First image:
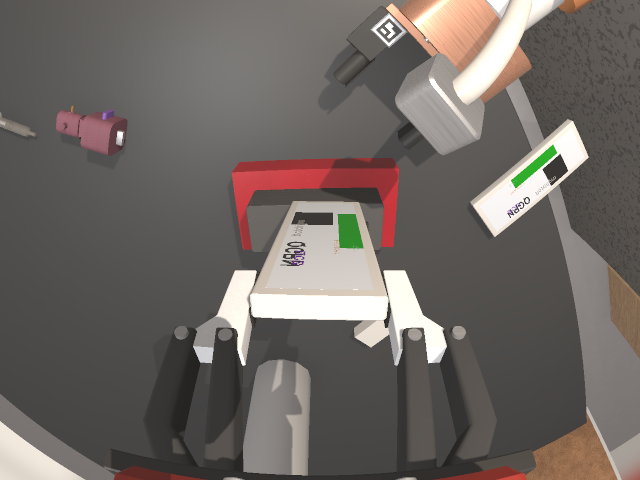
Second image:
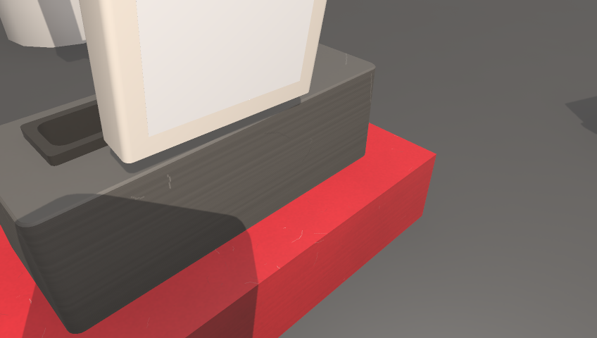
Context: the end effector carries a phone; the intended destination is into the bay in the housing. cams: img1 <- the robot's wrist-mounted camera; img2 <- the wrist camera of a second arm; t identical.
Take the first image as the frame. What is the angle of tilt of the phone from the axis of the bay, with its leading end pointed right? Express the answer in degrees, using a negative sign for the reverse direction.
1

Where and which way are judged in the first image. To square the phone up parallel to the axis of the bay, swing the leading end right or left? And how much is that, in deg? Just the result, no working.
Left, 1 degree

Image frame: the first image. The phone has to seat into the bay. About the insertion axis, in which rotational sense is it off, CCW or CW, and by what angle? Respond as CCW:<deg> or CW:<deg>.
CW:2

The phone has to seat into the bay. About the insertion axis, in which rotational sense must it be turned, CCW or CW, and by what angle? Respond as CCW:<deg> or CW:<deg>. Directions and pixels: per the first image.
CCW:2

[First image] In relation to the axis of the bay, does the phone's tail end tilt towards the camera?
Yes

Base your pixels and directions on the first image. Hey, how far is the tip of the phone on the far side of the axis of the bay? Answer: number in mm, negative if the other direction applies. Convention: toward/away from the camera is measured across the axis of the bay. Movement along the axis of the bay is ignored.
-22
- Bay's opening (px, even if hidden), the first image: [331, 233]
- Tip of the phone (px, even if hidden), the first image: [325, 207]
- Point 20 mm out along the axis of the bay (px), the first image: [332, 248]
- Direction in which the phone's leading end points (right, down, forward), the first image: [0.03, -0.34, 0.94]
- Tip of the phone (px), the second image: [218, 113]
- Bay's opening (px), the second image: [149, 99]
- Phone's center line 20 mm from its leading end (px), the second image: [221, 24]
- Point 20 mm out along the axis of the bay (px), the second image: [132, 14]
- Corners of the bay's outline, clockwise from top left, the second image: [32, 125], [216, 63], [245, 77], [55, 148]
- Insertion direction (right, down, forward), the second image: [-0.01, 0.81, 0.59]
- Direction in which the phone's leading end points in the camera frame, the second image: [-0.15, 0.72, 0.67]
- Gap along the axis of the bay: 4 mm
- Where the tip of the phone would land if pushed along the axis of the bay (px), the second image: [219, 128]
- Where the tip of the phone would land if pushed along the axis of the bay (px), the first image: [325, 205]

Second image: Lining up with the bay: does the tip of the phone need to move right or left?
Left

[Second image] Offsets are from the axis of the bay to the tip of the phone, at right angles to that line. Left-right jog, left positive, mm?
14 mm
